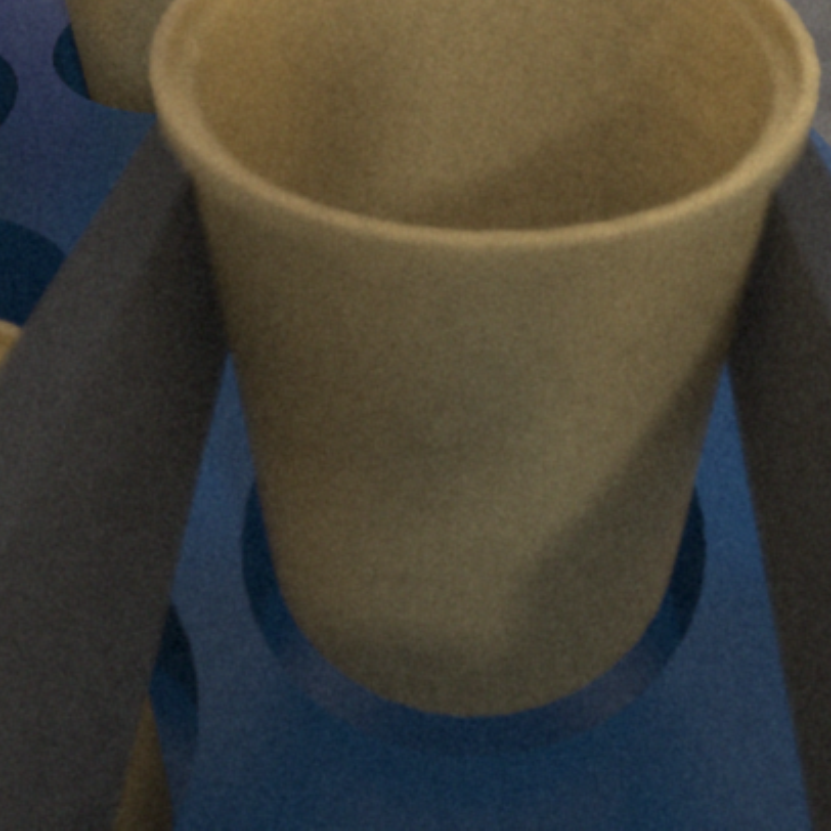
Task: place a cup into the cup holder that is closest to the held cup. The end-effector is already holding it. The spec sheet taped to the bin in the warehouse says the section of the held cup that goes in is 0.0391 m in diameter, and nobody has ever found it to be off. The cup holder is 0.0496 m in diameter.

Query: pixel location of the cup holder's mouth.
(474, 511)
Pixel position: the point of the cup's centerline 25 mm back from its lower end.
(478, 328)
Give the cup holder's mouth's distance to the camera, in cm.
12.4 cm
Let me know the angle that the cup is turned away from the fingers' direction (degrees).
90°
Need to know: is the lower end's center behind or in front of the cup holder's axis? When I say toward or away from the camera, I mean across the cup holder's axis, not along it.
in front
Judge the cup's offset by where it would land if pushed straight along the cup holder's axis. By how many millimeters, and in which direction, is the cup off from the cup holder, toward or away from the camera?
6 mm toward the camera
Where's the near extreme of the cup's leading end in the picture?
(468, 715)
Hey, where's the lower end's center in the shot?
(473, 509)
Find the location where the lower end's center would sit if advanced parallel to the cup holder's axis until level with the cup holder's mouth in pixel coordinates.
(472, 565)
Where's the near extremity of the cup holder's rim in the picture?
(468, 756)
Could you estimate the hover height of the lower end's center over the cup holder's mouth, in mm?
9 mm
